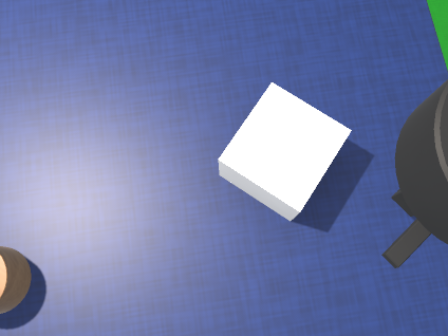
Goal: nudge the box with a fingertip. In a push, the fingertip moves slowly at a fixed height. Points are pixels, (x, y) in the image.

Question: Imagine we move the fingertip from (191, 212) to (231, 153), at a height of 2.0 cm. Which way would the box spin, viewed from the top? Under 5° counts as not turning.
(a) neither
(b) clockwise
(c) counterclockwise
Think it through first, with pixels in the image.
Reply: In the image, it goes mostly up.
The center of mass is at (281, 154).
The push's line passes left of the center of mass.
Pushing up, left of the center of mass, turns it clockwise.
Answer: b
